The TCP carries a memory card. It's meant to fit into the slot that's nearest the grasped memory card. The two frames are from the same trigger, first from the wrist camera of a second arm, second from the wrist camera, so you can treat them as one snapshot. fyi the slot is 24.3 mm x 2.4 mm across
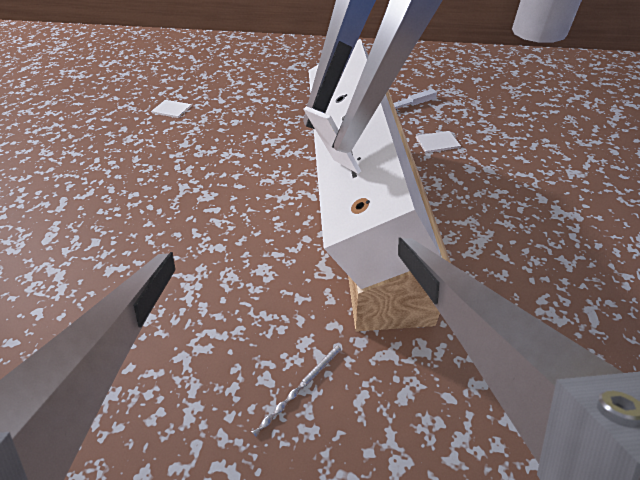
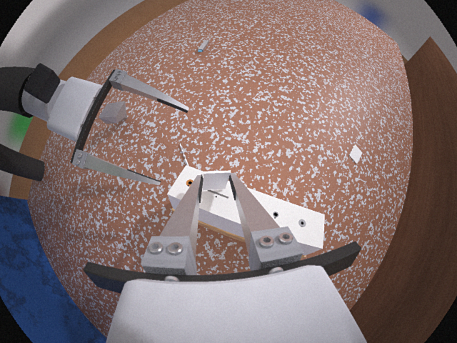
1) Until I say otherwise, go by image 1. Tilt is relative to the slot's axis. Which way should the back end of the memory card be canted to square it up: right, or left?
It should be canted left.
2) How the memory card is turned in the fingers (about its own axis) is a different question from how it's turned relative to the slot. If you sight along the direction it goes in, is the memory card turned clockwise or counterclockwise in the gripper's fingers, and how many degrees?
Counterclockwise, 4 degrees
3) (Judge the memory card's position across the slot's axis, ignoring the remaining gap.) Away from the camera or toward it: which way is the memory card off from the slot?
toward
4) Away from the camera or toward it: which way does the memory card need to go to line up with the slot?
away
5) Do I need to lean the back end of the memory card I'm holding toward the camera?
Yes.
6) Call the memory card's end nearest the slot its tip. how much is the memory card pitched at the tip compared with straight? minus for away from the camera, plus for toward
+4°
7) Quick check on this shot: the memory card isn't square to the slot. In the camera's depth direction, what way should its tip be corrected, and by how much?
Away from the camera, 4°
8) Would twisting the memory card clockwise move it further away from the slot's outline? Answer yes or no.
No
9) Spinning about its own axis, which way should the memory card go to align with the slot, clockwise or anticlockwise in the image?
It should go clockwise.
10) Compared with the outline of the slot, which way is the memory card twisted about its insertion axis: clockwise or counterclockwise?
It's twisted counterclockwise.
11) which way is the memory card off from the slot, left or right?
left
